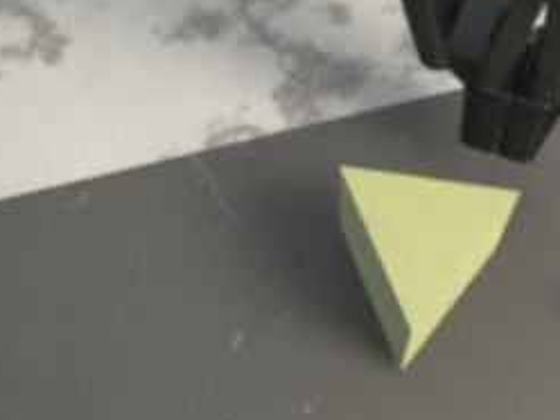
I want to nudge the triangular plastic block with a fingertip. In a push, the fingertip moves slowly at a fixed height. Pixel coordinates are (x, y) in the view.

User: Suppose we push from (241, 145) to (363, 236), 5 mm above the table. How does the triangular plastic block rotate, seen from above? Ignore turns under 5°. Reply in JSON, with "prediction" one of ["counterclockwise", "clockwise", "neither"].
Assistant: {"prediction": "neither"}
